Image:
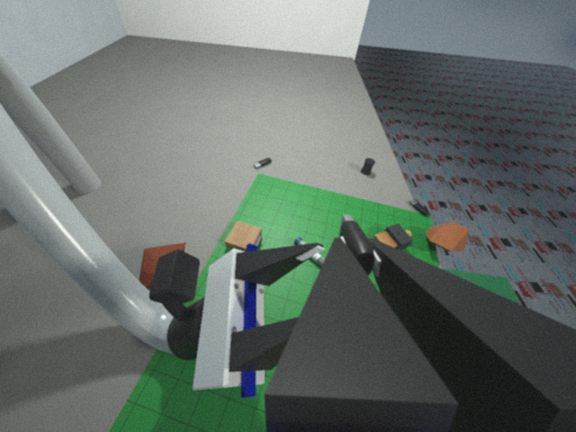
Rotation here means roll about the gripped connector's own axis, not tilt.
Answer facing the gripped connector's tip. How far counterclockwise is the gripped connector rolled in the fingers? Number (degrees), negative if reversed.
6
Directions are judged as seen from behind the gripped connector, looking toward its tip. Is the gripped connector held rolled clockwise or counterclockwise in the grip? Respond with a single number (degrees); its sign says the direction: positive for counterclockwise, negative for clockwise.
-6
